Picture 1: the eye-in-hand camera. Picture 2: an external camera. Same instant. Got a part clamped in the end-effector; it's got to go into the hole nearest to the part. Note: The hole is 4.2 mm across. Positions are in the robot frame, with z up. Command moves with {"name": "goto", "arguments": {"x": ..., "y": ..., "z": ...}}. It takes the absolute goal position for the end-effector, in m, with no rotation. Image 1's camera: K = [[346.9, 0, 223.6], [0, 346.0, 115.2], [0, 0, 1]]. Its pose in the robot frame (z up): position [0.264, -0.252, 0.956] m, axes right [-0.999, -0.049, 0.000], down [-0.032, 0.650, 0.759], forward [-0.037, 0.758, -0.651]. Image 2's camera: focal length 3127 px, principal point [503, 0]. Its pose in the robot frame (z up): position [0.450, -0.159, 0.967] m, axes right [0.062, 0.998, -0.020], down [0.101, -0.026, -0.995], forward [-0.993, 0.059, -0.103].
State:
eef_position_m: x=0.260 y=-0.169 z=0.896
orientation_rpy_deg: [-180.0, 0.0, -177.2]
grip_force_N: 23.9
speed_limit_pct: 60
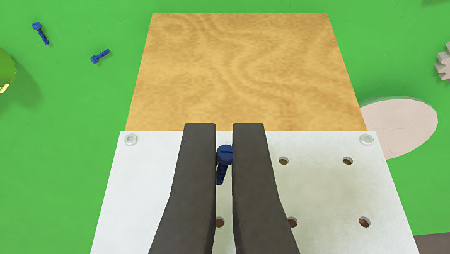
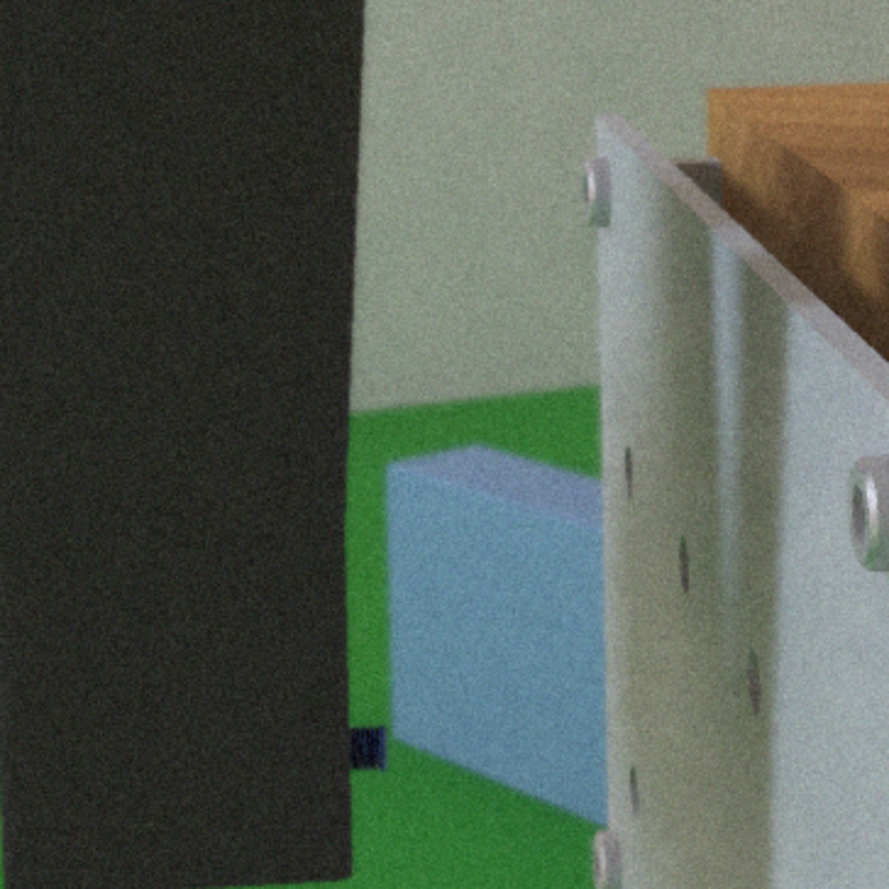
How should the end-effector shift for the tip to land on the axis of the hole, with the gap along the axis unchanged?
{"name": "goto", "arguments": {"x": 0.260, "y": -0.169, "z": 0.899}}
